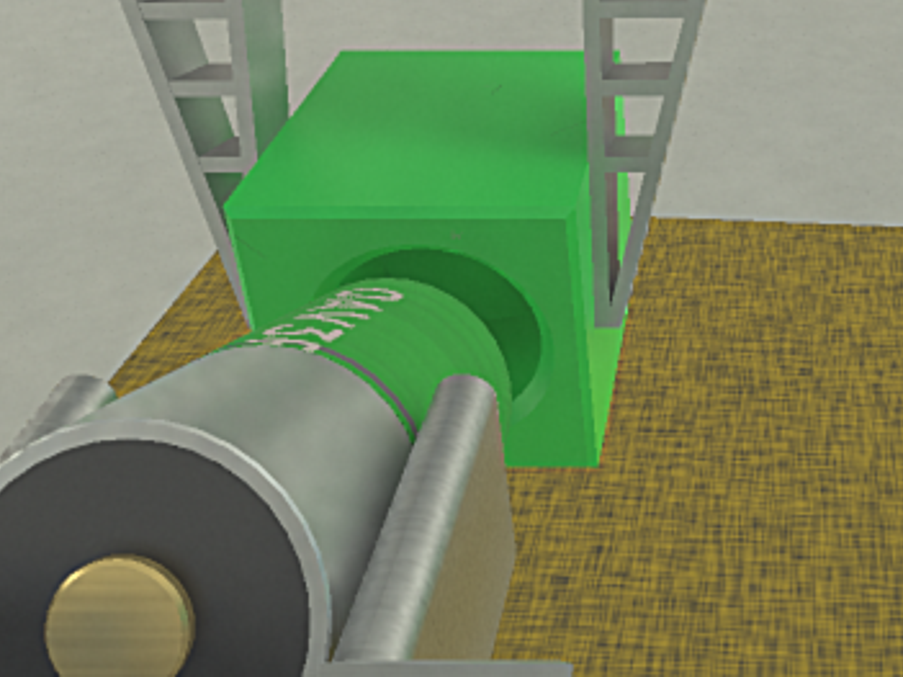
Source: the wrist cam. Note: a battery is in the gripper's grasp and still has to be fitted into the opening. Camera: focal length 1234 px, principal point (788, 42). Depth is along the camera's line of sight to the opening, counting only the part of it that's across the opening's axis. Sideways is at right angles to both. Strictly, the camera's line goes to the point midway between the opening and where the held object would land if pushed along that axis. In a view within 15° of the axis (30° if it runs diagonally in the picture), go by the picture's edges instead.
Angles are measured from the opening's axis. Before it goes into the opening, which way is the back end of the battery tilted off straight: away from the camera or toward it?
The back end is tilted 24° toward the camera.
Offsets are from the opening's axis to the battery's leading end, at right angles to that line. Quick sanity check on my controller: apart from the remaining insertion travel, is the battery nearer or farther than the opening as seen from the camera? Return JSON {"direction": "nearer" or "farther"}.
{"direction": "nearer"}
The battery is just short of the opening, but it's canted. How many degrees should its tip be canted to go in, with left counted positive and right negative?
+11°
